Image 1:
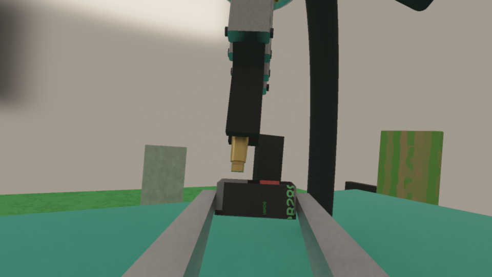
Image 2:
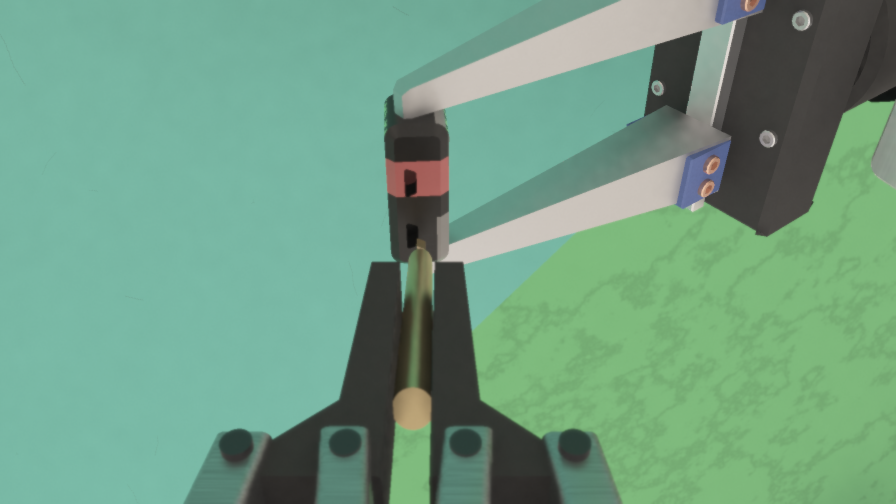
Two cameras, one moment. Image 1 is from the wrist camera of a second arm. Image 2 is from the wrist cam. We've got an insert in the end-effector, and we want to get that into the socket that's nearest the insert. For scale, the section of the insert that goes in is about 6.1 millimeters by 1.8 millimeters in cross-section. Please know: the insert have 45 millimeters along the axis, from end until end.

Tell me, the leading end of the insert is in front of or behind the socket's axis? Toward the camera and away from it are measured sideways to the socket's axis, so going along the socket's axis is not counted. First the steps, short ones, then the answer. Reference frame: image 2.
Image 2: tip at [421, 249], socket at [412, 236]
Image 1: tip at [237, 171], socket at [238, 181]
Let g be the gap along the axis, d the offset away from image 2's camera, and s the offset to the right in image 2
s ≈ 1.7 mm
In image 2 it looks 3.0 mm out along the axis: 0.6 g + 0.8 d - 0.01 s = 3.0
In image 1 it looks 4.4 mm out along the axis: 0.99 g - 0.01 d + 0.15 s = 4.4
Solving: g = 4.2 mm, d = 0.6 mm
Answer: behind
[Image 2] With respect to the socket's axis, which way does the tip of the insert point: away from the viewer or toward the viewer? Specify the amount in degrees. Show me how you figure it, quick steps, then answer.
If it were straight, the insert would be seen about 38° from end-on
It's seen about 36° from end-on
Its rear end leans 38 - 36 = 2° toward the viewer, so its tip points away from the viewer
Answer: 2° away
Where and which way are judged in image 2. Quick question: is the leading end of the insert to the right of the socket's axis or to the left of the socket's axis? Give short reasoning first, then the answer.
Tip at [421, 249], socket at [412, 236]
Gap along the axis ≈ 4.2 mm
Pushed straight in, it lands at [420, 237]
Its miss has a component of 7.5 px to the right
Scale that way ≈ 4.53 px/mm
Offset = 7.5 / 4.53 = 1.7 mm
Answer: right
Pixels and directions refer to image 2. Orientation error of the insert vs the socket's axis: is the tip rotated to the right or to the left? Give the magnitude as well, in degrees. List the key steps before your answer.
Tip at [421, 249]
30 mm back along its center line: [416, 346]
If it were straight, that would be at [427, 349]
The difference has a component of 11.7 px to the left
At about 5.45 px/mm, that's 11.7 / 5.45 = 2.1 mm
Its rear end leans asin(2.1 / 30) = 4° that way, so its tip points to the right
Answer: 4° right
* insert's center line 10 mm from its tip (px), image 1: [239, 151]
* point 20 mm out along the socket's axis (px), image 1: [240, 140]
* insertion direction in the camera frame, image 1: [-0.06, 0.95, -0.29]
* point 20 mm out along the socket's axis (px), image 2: [415, 296]
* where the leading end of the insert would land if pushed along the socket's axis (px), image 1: [236, 180]
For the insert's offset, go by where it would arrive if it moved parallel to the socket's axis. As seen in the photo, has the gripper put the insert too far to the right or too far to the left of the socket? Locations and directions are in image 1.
It has put it too far to the left.
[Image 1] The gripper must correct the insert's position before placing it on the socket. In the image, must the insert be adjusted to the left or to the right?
To the right
